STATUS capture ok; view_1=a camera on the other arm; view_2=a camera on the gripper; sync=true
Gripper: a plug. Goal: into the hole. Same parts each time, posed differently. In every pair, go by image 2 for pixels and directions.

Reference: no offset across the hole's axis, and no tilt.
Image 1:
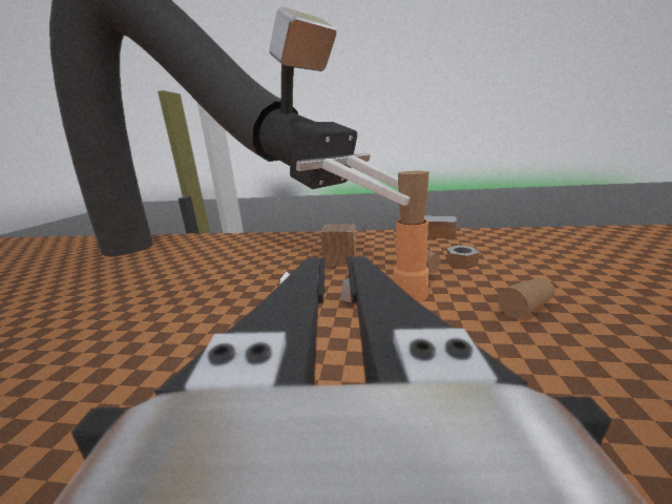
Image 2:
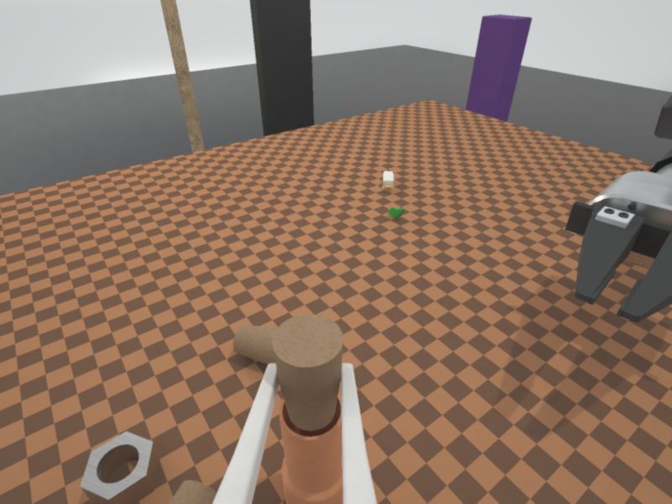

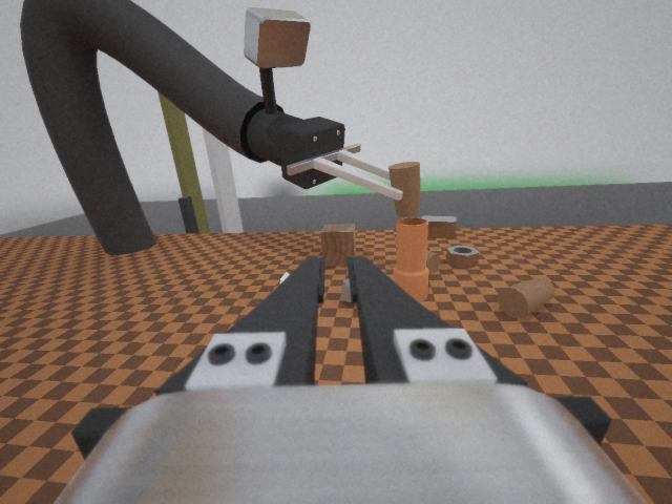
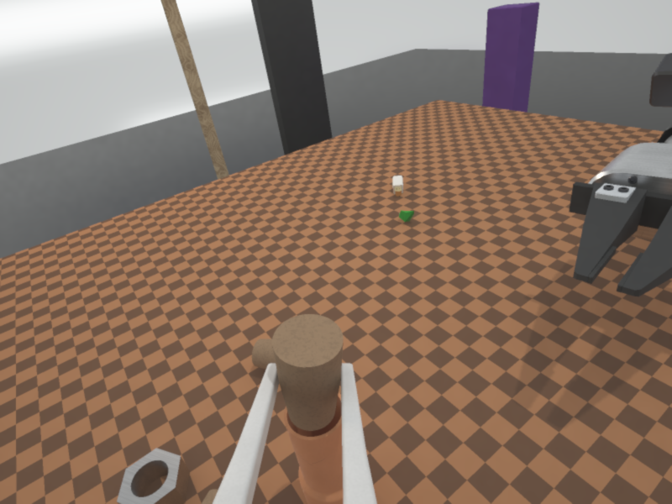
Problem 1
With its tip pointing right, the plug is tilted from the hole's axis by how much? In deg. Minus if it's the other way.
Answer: -7
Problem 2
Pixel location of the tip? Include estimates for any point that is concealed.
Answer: (311, 408)
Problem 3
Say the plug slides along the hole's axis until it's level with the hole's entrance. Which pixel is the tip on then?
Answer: (314, 419)

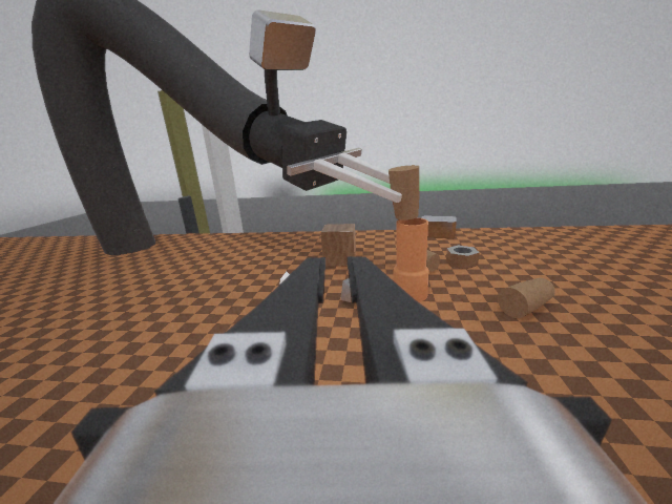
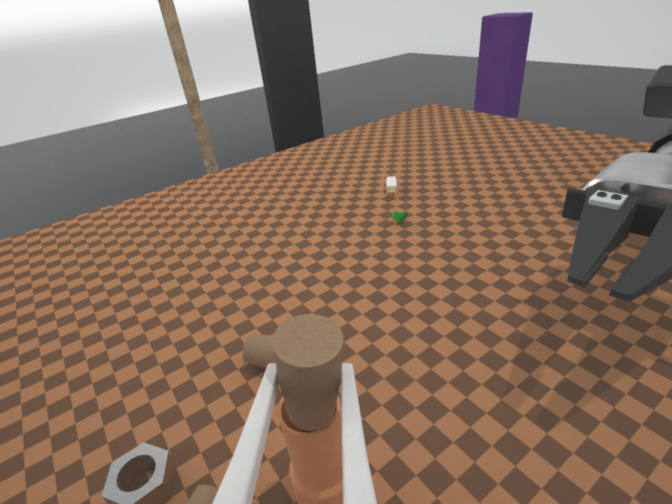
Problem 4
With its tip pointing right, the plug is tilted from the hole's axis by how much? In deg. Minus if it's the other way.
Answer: -5
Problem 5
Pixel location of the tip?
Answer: (311, 408)
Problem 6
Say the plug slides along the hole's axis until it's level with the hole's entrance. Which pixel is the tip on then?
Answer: (313, 415)

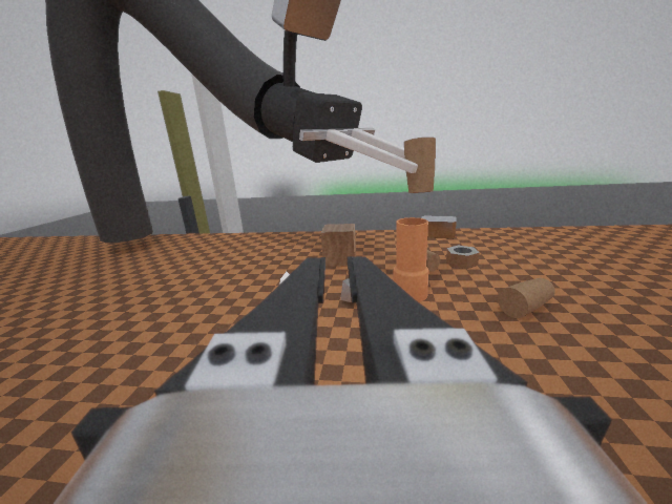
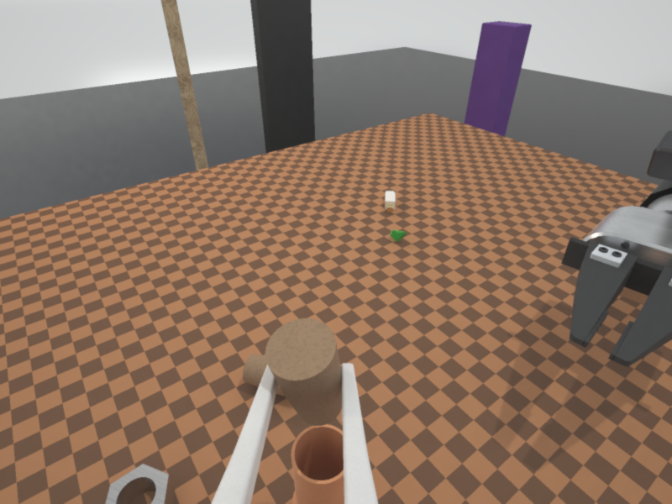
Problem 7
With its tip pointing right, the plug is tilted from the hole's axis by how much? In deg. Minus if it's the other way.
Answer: 8
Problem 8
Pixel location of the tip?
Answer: (319, 402)
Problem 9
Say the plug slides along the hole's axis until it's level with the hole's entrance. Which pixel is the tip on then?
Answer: (321, 436)
